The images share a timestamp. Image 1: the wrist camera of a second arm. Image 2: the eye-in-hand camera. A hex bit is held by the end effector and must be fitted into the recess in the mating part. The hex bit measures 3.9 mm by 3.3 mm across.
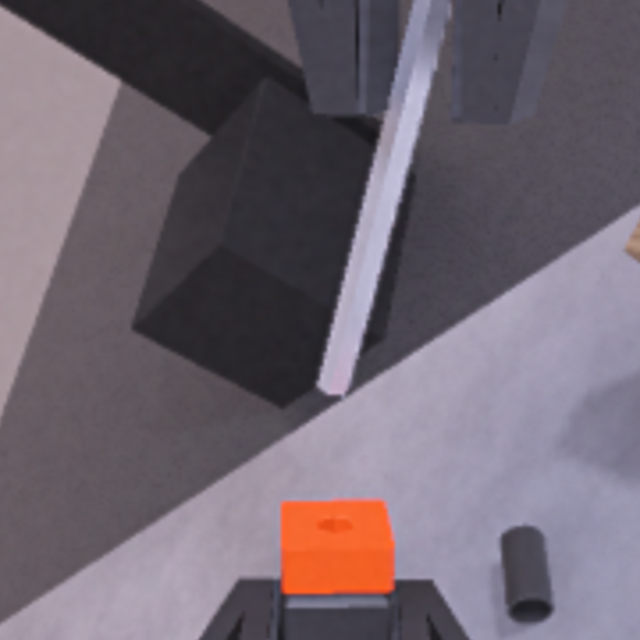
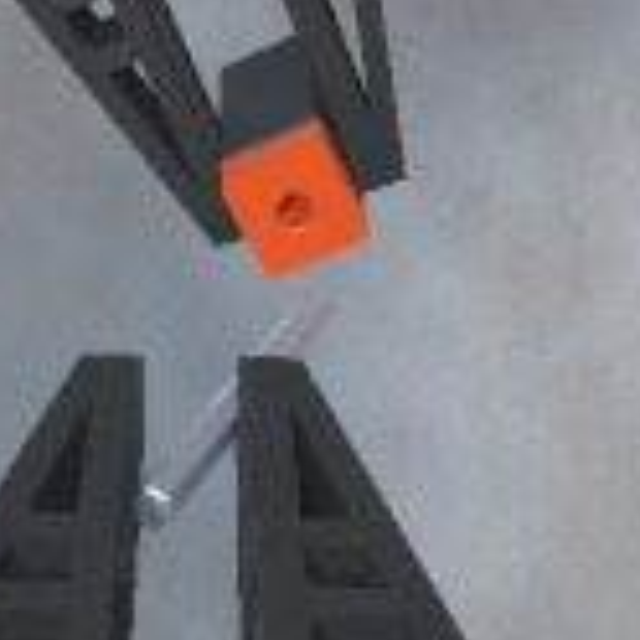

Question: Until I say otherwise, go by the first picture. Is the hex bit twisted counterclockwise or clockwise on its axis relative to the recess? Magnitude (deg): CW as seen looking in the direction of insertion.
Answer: Hard to tell from this view: probably between 33.0 deg clockwise and 7.0 deg counterclockwise. A closer look or another angle would help.

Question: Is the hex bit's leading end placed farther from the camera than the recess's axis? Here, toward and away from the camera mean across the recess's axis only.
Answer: yes

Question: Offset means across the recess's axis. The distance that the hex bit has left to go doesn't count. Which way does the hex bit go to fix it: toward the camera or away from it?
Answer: Toward the camera, 3.8 mm.

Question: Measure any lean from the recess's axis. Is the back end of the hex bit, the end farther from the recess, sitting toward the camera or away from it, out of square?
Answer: Toward the camera

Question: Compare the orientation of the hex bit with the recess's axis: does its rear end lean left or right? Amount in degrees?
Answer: right, 11.7 deg

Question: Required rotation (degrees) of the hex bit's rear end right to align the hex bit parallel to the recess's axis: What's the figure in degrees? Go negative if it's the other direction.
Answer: -11.7
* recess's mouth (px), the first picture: (335, 523)
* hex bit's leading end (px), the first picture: (332, 387)
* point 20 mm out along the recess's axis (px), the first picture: (336, 363)
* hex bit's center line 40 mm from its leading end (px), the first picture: (420, 53)
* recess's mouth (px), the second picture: (295, 211)
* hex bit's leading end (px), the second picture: (317, 306)
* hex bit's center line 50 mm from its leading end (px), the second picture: (166, 489)
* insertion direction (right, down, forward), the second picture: [0.02, -0.49, 0.87]
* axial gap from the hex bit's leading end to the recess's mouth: 15.8 mm
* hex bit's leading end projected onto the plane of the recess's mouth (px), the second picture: (310, 237)
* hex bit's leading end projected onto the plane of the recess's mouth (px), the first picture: (332, 510)

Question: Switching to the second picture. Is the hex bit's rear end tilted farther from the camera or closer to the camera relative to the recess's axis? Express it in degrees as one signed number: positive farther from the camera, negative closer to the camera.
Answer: -13.5
